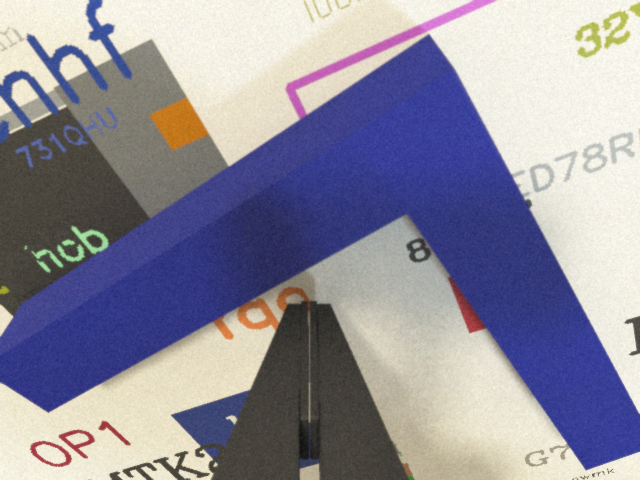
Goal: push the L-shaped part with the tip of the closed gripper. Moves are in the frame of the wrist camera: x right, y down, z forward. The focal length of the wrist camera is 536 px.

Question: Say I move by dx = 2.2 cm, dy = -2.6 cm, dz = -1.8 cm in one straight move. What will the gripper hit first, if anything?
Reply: The L-shaped part
